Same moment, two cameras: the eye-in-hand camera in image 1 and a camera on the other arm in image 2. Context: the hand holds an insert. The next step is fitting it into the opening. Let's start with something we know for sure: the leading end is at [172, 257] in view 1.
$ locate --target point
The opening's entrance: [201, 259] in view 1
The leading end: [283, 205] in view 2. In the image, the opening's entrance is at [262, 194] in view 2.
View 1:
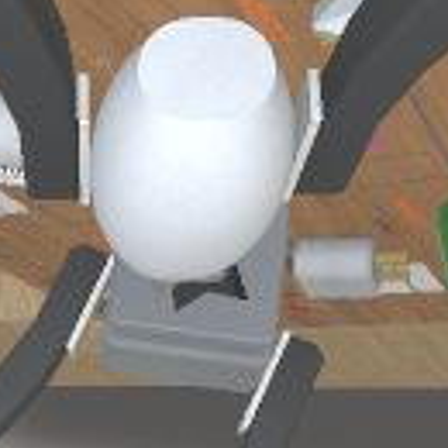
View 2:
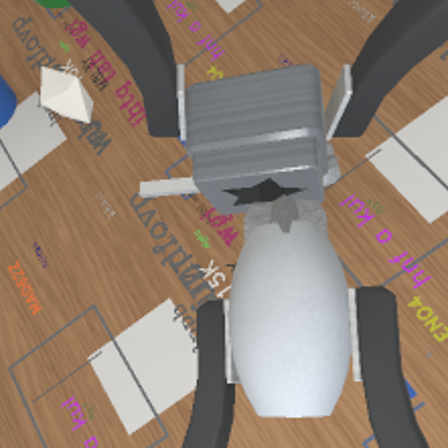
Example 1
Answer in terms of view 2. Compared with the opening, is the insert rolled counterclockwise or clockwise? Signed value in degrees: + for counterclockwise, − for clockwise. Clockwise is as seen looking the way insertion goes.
+9

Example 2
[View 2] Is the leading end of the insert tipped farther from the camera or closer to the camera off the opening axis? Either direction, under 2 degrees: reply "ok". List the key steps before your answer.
If it were straight, the insert would be seen about 72° from end-on
It's seen about 72° from end-on
Its rear end leans 72 - 72 = 0°
So: ok

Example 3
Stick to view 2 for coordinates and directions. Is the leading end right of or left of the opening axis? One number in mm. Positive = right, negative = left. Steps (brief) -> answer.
Leading end at [283, 205], opening at [262, 194]
Gap along the axis ≈ 4.3 mm
Pushed straight in, it lands at [282, 188]
Its miss has a component of 20.4 px right
Scale that way ≈ 4.19 px/mm
Offset = 20.4 / 4.19 = 4.9 mm
So: +4.9

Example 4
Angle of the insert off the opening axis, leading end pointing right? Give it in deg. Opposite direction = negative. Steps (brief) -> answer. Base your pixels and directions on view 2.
Leading end at [283, 205]
30 mm back along its center line: [289, 331]
If it were straight, that would be at [289, 331]
The difference has a component of 0.0 px left
At about 4.43 px/mm, that's 0.0 / 4.43 = 0.0 mm
Its rear end leans asin(0.0 / 30) = 0° that way
So: 0

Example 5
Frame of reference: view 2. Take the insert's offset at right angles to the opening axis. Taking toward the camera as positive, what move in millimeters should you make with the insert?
-3.2 mm

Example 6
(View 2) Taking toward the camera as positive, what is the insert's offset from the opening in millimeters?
3.2 mm
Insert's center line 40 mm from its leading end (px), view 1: [198, 113]
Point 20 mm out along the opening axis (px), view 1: [216, 200]
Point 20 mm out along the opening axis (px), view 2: [266, 274]
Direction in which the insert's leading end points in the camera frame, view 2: [-0.02, -0.99, 0.14]
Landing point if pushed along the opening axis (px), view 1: [170, 268]
